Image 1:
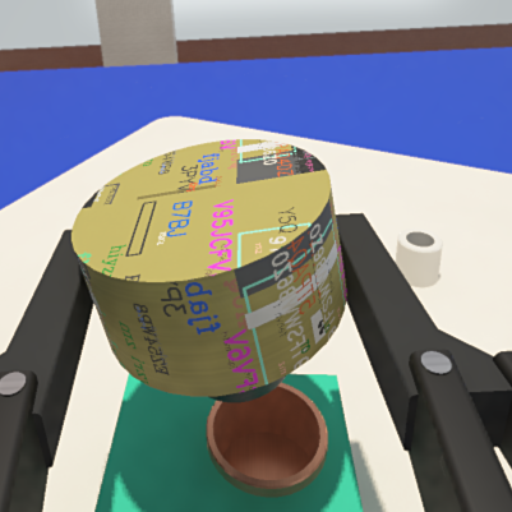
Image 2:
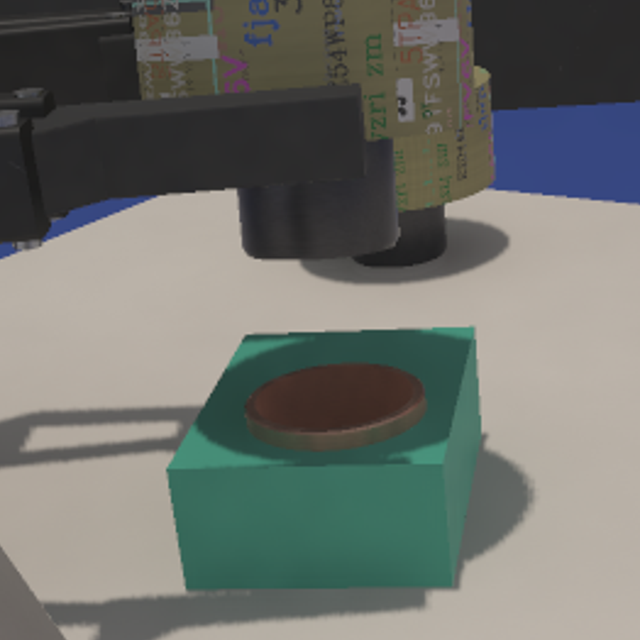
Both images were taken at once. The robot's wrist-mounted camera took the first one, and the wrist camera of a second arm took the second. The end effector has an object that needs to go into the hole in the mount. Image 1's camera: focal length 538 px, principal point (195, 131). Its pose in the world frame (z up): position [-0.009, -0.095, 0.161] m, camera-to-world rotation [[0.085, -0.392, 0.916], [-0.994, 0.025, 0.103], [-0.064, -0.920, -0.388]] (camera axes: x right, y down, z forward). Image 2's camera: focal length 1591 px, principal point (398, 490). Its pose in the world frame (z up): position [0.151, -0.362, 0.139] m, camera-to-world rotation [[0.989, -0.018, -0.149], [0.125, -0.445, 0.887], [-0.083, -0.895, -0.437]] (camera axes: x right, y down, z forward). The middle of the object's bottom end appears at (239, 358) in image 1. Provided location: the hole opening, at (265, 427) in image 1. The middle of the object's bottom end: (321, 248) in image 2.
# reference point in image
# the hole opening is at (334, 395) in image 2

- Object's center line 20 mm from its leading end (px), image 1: (224, 296)
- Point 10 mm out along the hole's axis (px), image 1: (265, 401)
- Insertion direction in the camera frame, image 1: [0.06, 0.92, 0.39]
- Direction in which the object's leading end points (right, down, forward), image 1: [0.22, 0.90, 0.37]
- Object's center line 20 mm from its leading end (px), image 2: (312, 134)
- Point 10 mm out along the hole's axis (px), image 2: (329, 344)
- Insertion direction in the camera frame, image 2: [0.08, 0.90, 0.44]
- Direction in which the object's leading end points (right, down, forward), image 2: [0.06, 0.96, 0.29]
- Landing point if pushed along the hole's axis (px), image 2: (335, 382)
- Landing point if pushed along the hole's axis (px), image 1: (242, 429)
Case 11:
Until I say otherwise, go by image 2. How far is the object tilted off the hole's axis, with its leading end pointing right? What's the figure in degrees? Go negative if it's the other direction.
-2
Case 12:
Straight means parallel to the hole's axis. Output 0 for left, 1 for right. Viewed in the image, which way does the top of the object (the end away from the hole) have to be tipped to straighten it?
0
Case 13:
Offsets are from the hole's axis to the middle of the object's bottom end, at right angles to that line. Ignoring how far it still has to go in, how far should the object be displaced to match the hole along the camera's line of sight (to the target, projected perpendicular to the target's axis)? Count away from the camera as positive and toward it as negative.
-6.3 mm
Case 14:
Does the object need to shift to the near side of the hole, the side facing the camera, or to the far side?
near
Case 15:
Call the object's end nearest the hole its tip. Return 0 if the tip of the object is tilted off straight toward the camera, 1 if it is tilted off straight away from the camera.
0
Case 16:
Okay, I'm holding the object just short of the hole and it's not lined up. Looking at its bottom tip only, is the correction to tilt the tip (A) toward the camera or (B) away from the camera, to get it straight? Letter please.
B
